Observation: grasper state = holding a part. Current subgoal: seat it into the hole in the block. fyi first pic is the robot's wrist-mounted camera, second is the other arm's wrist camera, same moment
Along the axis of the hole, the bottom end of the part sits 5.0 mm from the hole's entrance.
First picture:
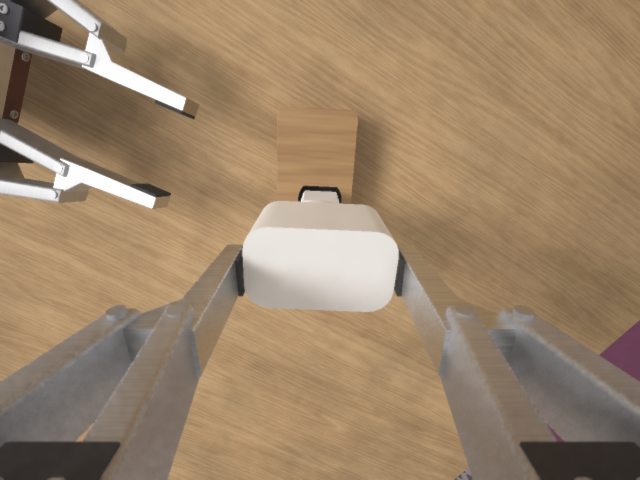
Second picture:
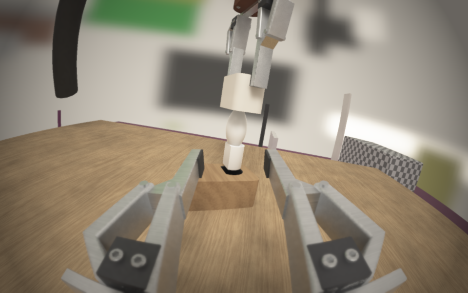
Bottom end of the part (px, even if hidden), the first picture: (319, 201)
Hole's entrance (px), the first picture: (319, 200)
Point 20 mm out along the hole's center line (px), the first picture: (319, 207)
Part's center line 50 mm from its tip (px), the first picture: (319, 224)
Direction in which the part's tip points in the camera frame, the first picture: [0.00, -0.36, 0.93]
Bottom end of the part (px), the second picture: (230, 166)
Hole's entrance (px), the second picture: (230, 170)
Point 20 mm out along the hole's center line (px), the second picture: (232, 154)
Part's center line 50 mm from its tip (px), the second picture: (236, 126)
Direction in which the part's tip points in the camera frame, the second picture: [-0.14, 0.96, 0.23]
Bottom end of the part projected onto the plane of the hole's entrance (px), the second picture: (230, 170)
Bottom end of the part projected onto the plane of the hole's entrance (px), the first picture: (319, 199)
